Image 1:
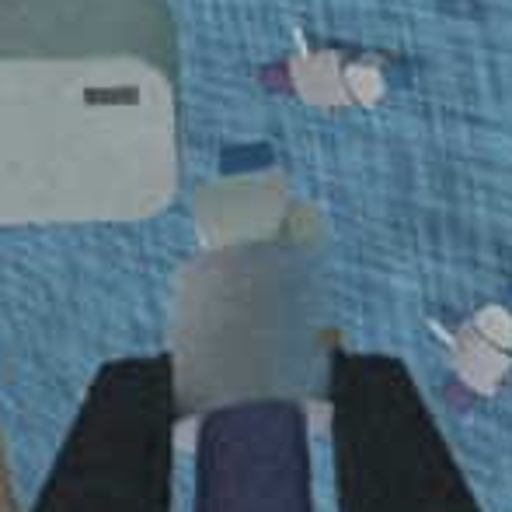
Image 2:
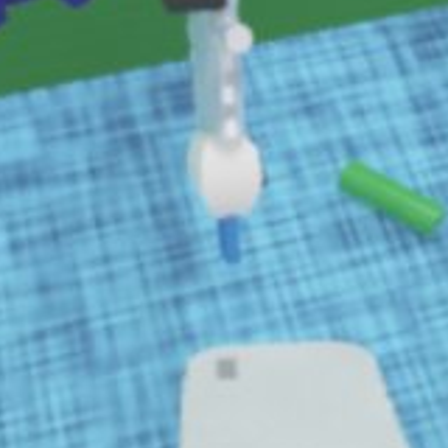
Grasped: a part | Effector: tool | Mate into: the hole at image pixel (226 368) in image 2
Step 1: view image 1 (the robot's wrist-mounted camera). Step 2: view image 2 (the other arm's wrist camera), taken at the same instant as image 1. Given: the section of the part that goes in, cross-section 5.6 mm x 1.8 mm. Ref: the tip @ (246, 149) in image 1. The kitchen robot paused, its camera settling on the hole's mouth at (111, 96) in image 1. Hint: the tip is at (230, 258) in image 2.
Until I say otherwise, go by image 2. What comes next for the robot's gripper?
Turn the part 12 deg clockwise, as seen from its tail end. Shift the part 1.1 mm to the left and 15.2 mm toward the viewer. Then guide it straight in.

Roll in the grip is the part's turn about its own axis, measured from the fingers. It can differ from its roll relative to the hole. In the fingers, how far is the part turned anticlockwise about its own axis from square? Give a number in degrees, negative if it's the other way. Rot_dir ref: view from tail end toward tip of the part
+12
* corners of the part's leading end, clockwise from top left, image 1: (220, 147), (270, 138), (273, 151), (223, 160)
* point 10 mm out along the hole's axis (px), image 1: (105, 151)
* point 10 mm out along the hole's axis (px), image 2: (223, 291)
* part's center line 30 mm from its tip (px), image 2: (213, 36)
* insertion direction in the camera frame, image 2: [0.03, 0.97, 0.25]
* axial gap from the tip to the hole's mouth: 9.2 mm
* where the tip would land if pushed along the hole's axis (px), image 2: (232, 322)
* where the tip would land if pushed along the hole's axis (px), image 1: (244, 99)

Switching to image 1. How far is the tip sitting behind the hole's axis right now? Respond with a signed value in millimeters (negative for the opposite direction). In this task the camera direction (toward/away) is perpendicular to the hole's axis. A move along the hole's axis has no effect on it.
+0.1
